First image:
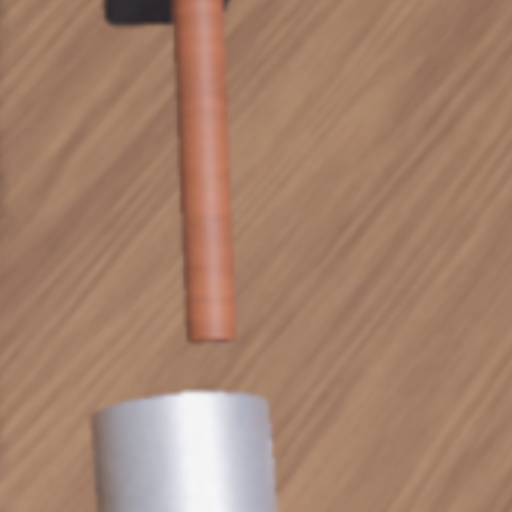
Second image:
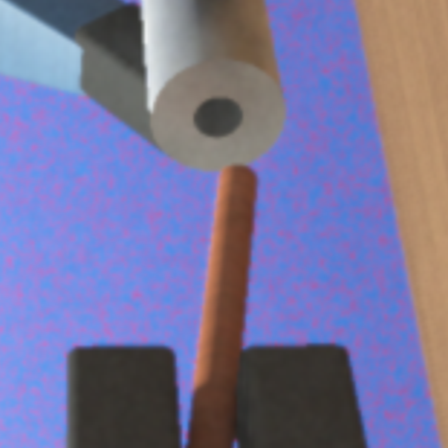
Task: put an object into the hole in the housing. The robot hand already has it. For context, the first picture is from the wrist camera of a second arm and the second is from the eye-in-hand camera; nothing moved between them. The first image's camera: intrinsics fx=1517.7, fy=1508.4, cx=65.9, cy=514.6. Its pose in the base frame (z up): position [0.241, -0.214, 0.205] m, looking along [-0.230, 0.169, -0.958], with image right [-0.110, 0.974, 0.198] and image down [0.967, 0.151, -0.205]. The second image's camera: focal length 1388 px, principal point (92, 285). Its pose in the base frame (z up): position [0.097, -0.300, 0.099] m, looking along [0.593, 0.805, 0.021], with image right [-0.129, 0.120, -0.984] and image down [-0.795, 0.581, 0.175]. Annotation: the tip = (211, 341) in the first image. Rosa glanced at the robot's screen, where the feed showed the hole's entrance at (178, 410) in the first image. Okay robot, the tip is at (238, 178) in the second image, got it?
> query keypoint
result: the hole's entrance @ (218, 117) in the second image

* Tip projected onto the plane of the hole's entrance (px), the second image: (233, 144)
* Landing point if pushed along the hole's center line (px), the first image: (217, 411)
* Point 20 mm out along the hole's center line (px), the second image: (233, 234)
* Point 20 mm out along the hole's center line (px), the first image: (159, 183)
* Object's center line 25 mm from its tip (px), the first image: (199, 51)
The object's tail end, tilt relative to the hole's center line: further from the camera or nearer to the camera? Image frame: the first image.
Nearer
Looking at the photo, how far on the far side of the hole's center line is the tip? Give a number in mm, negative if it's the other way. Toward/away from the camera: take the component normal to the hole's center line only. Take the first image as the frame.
3
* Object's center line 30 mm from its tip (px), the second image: (217, 378)
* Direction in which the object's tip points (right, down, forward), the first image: [0.05, 1.00, 0.05]
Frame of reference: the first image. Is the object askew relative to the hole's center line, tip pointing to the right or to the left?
Left
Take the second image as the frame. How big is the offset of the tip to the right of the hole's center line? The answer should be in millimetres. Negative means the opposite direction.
1
